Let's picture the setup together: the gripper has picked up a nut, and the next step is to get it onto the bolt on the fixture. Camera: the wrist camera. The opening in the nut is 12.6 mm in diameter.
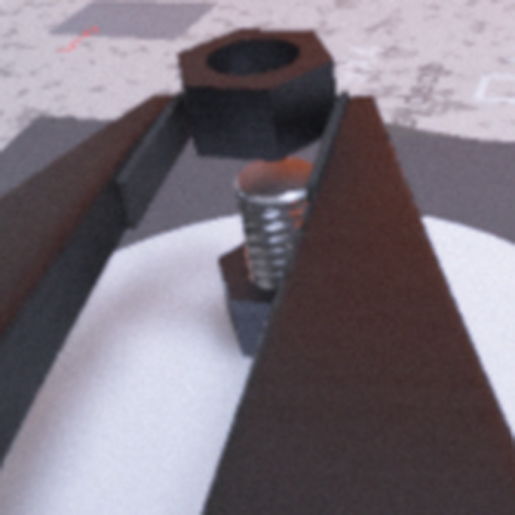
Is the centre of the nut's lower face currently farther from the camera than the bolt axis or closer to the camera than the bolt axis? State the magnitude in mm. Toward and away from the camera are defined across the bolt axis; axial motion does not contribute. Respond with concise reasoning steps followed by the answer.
Bottom at [261, 126], bolt at [276, 176]
Gap along the axis ≈ 6.1 mm
Pushed straight on, it lands at [267, 166]
Its miss has a component of 11.1 px farther from the camera
Scale that way ≈ 3.57 px/mm
Offset = 11.1 / 3.57 = 3.1 mm
Answer: 3.1 mm farther

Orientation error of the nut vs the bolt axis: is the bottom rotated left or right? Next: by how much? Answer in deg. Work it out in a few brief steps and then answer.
Bottom at [261, 126]
10 mm back along its center line: [253, 57]
If it were straight, that would be at [253, 57]
The difference has a component of 0.0 px left
At about 7.63 px/mm, that's 0.0 / 7.63 = 0.0 mm
Its top leans asin(0.0 / 10) = 0° that way
Answer: 0°

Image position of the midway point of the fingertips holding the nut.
[264, 112]

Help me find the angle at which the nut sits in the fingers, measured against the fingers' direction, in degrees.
90
